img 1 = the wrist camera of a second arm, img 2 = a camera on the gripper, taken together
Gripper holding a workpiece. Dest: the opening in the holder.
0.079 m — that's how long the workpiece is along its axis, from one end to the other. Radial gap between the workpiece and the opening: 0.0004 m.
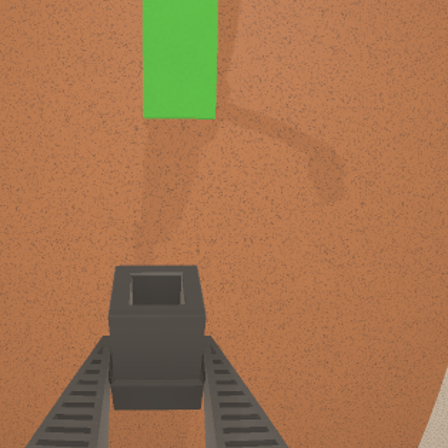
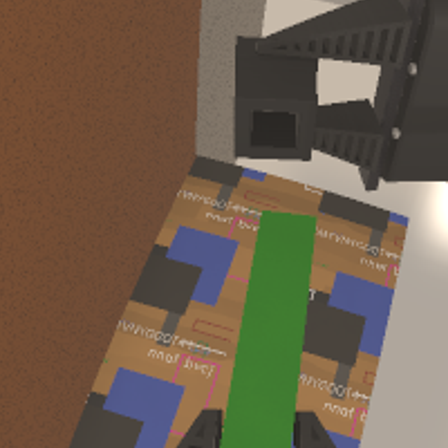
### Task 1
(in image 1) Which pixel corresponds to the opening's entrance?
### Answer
(156, 287)

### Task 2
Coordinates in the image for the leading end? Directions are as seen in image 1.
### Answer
(177, 116)

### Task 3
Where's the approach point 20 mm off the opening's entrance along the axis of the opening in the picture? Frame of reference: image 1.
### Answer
(156, 232)

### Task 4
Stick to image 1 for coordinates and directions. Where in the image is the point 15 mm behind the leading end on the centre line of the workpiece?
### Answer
(177, 59)

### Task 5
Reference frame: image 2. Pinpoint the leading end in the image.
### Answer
(288, 230)

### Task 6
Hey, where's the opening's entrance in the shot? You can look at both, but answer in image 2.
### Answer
(274, 131)

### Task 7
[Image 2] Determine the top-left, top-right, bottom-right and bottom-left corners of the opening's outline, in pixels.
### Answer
(251, 112), (299, 114), (296, 149), (250, 147)

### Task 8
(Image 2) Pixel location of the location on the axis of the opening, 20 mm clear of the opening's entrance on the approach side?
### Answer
(273, 166)

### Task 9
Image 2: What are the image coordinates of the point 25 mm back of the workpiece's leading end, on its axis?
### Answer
(278, 295)

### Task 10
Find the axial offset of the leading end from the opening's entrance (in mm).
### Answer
55

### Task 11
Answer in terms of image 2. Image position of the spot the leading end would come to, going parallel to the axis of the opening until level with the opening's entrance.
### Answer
(287, 121)

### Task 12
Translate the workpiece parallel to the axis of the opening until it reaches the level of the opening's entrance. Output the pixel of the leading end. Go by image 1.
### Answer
(172, 295)

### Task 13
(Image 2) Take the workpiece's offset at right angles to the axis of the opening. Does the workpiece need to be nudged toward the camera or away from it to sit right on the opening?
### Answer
Away from it

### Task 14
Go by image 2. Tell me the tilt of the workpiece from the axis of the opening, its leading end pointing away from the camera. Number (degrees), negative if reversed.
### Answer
0

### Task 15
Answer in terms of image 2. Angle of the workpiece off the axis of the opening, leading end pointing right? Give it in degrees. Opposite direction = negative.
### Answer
6

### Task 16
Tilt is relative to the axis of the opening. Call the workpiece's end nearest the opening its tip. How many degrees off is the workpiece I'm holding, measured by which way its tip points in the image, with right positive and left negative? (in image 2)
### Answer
6°

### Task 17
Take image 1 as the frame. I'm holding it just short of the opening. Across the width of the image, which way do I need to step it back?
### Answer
To the left.
